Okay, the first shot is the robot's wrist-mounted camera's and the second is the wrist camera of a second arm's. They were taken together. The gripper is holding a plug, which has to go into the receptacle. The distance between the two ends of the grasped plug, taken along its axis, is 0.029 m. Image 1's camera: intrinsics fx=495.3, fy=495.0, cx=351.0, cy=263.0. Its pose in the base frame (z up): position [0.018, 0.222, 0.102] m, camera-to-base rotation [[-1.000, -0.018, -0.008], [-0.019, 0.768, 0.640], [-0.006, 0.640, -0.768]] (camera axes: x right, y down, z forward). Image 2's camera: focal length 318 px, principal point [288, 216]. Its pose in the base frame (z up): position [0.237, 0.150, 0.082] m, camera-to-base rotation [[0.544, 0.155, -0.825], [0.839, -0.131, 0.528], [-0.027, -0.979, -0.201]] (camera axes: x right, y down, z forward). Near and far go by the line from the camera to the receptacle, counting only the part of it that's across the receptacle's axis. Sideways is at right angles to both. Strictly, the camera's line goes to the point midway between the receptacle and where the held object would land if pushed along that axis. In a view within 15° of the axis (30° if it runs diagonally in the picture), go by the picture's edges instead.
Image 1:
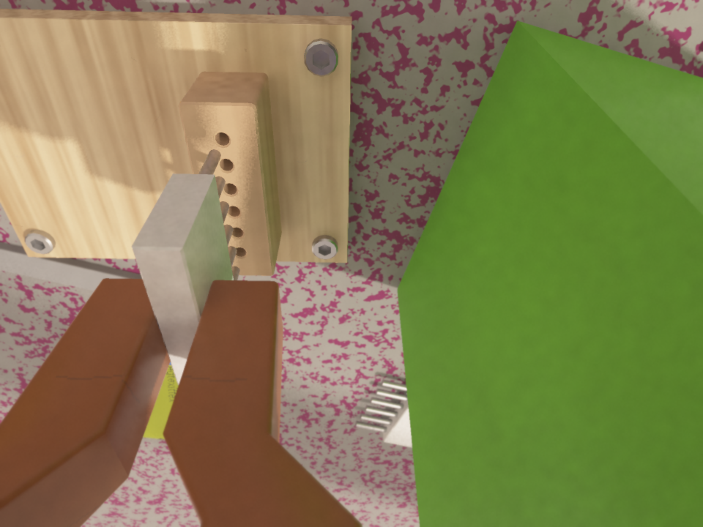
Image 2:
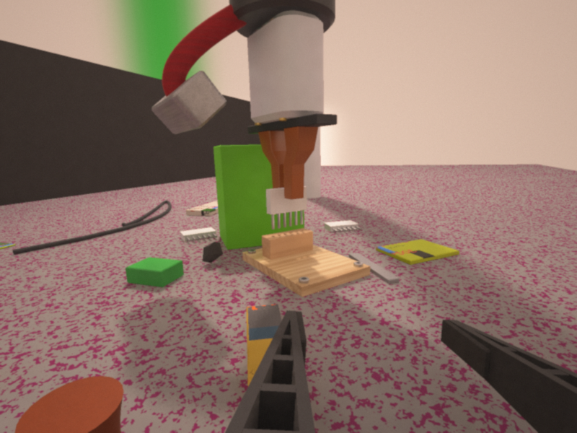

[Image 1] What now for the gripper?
It's lined up and straight, so guide it straight in.
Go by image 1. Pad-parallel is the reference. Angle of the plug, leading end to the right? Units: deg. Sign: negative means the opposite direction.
0
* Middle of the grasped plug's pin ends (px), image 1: [225, 217]
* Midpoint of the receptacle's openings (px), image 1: [231, 201]
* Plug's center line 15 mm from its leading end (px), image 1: [206, 270]
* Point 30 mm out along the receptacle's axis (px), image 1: [192, 313]
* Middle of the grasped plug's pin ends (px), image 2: [287, 226]
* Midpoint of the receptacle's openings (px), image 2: [287, 233]
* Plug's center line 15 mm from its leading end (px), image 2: [287, 206]
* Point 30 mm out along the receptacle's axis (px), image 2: [286, 193]
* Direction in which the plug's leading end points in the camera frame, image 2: [0.02, 0.98, 0.20]
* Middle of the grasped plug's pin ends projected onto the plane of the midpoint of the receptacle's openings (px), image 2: [287, 233]
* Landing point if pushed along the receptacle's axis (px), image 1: [231, 201]
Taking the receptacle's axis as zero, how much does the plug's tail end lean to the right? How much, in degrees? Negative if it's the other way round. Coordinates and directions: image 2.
0
